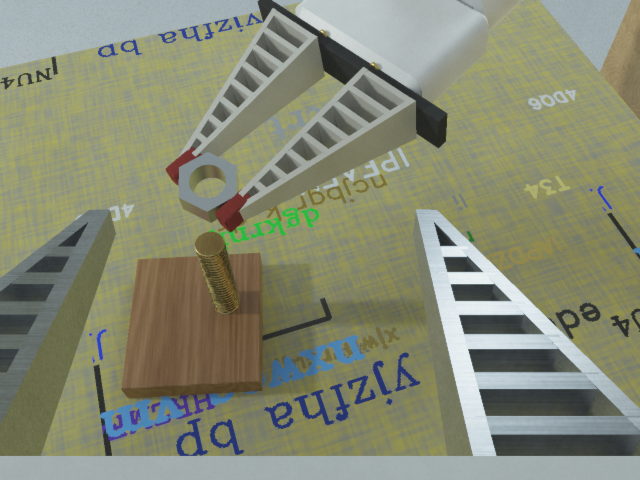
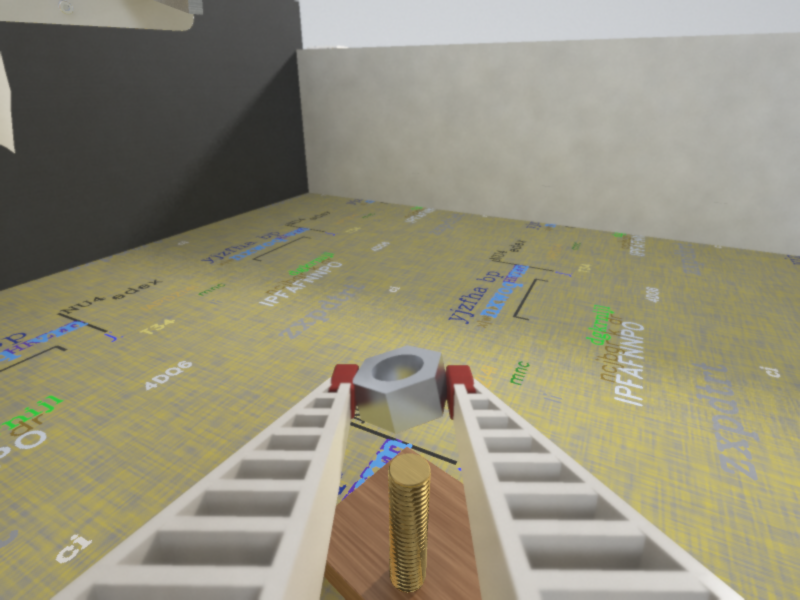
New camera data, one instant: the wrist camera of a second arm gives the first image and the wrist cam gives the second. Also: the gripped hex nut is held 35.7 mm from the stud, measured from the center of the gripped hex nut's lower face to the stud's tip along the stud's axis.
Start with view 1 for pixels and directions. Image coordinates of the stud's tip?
(209, 243)
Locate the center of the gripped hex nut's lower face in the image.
(211, 193)
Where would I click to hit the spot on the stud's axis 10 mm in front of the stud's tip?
(206, 232)
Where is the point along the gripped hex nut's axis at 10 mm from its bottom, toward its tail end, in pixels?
(208, 184)
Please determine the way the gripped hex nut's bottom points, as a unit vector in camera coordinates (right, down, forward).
[-0.03, 0.35, 0.94]
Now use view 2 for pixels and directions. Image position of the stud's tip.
(409, 468)
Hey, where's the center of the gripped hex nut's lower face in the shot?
(406, 404)
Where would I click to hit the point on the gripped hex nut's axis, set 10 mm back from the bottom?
(399, 377)
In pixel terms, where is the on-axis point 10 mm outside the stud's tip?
(409, 448)
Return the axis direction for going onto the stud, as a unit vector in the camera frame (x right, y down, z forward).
[0.00, 0.90, 0.44]
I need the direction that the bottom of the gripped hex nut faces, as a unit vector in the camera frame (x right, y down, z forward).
[0.20, 0.93, 0.31]
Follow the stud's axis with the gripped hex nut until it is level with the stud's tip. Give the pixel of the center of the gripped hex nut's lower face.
(405, 484)
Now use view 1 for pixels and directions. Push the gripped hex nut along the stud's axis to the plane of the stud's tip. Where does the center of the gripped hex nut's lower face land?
(222, 236)
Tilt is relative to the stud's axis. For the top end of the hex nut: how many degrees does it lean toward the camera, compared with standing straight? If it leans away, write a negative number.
+14°
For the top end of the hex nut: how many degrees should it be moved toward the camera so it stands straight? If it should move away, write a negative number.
-14°
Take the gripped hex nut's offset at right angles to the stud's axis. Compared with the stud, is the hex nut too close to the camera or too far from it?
Too far
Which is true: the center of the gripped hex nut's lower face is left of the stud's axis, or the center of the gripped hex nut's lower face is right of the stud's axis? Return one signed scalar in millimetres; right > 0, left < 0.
7.3
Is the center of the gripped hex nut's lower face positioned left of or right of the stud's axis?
Right
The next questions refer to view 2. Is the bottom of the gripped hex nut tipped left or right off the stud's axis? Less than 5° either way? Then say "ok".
Right
